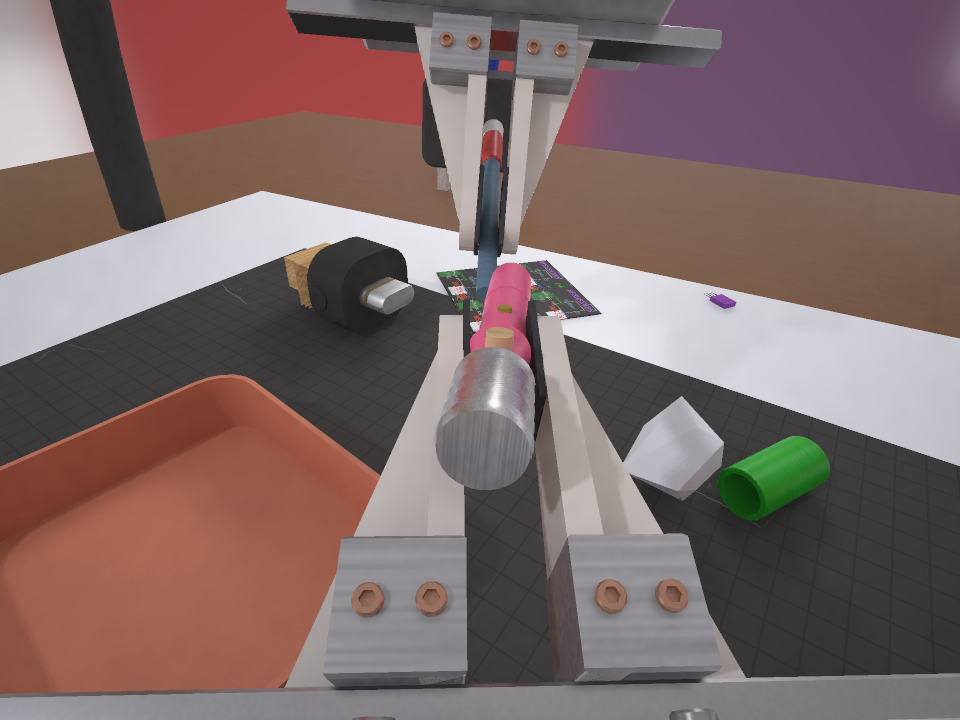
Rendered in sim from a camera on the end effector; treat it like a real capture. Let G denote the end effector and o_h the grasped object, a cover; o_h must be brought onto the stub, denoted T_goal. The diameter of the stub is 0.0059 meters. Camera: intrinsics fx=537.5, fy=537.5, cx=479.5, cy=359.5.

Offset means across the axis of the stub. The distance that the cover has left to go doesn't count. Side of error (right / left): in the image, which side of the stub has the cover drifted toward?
Right
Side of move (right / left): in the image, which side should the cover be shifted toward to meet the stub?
Left
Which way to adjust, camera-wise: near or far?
Far.
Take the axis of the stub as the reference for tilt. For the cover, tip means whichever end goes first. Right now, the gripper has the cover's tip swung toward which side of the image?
Right
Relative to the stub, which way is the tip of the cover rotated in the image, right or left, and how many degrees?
Right, 4 degrees
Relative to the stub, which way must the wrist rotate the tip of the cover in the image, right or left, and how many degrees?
Left, 4 degrees
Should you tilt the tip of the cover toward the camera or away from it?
toward
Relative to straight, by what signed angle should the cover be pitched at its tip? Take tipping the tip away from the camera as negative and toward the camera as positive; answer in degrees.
+27°
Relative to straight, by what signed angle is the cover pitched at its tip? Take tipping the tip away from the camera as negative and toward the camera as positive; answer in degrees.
-27°
